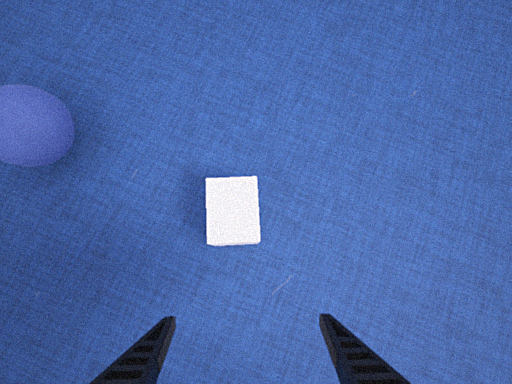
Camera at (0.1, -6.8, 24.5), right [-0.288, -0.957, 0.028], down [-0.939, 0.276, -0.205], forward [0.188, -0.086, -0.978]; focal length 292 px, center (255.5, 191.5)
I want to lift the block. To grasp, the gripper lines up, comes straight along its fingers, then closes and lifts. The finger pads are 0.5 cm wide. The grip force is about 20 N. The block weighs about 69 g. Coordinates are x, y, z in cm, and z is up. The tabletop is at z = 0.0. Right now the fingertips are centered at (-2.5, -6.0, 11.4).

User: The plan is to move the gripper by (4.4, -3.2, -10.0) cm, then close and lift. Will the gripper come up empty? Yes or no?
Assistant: Yes
